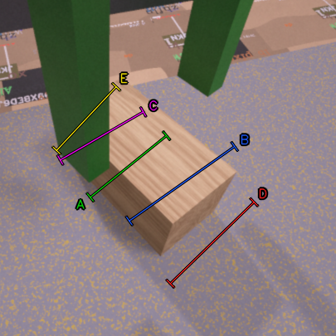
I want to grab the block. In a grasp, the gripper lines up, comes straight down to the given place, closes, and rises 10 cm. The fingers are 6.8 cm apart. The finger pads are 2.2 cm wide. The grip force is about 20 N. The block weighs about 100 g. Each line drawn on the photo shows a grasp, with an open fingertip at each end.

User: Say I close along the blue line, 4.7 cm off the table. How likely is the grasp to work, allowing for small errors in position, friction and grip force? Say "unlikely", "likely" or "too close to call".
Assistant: unlikely
